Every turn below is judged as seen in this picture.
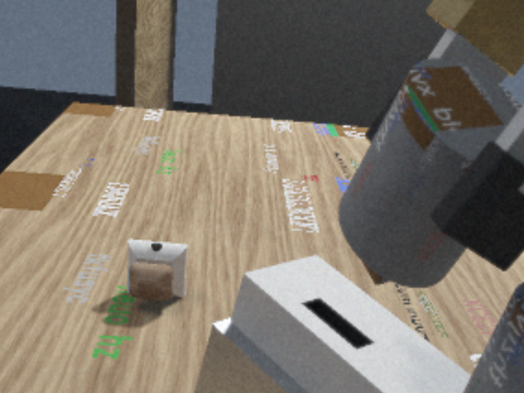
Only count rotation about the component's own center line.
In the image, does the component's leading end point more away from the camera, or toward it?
away
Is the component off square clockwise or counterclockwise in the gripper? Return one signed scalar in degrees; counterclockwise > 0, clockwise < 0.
+20.5
